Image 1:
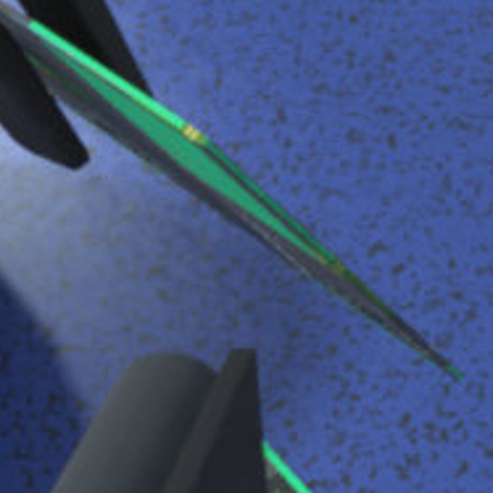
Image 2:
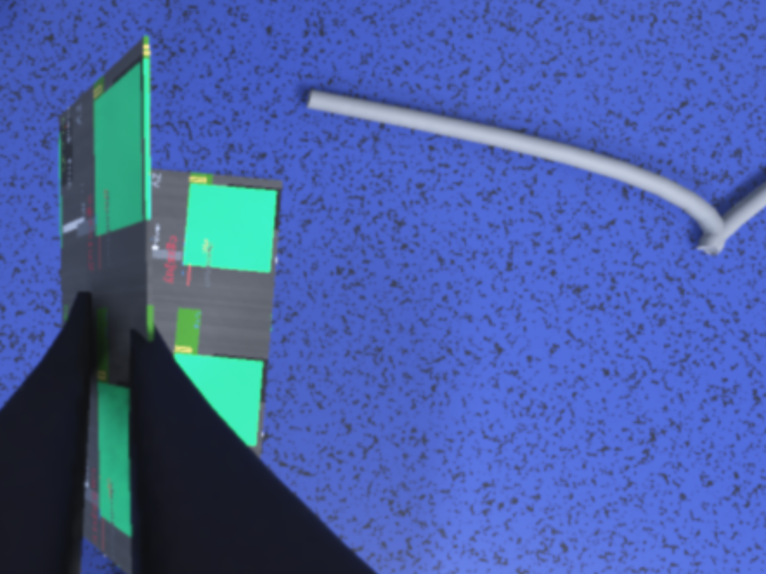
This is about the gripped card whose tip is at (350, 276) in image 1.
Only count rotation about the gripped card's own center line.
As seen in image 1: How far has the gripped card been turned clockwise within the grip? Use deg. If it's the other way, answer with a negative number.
-17

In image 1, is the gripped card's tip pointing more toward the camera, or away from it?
Toward

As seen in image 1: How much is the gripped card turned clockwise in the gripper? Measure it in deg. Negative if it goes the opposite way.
-17

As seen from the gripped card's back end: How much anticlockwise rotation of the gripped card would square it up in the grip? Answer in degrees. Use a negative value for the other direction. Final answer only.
17

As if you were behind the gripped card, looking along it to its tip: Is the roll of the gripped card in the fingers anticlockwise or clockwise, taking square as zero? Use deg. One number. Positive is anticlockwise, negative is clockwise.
-17
